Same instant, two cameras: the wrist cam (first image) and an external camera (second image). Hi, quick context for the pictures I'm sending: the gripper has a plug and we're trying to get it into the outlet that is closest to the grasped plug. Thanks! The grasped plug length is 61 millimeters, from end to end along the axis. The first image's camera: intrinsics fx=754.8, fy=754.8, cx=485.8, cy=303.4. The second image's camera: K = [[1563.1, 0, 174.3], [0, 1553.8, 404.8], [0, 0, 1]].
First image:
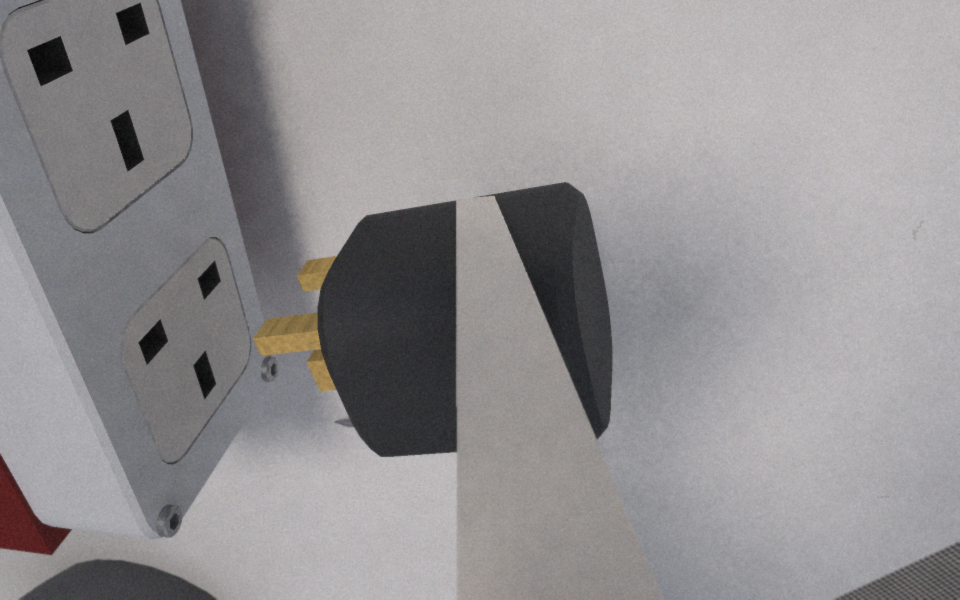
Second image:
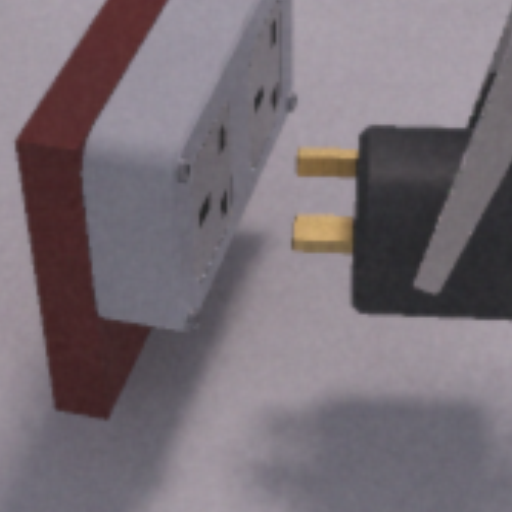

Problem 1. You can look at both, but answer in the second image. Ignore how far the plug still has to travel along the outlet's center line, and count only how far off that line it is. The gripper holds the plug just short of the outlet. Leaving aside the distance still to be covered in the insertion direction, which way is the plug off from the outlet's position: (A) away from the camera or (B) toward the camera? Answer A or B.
A

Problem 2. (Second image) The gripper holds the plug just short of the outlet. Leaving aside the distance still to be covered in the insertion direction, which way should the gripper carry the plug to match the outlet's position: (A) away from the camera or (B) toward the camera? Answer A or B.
B

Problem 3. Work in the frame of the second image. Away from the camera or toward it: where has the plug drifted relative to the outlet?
Away from it

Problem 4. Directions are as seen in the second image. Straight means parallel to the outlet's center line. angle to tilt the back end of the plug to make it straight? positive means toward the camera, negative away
+10°

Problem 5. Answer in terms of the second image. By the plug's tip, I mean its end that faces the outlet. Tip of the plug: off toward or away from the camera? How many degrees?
Toward, 10°

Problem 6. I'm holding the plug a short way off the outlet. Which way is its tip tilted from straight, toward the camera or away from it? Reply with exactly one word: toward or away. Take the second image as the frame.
toward

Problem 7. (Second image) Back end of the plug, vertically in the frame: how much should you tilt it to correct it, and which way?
6°, down

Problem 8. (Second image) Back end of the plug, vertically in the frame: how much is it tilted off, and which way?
6°, up

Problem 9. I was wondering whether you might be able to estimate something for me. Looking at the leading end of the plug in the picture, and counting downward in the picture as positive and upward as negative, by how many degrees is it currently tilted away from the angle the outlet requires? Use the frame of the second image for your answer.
+6°

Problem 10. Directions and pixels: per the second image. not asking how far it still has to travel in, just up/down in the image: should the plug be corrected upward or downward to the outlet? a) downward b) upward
b

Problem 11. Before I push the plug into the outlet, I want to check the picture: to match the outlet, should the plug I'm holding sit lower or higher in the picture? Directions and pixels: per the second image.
higher

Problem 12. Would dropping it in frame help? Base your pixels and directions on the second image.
No
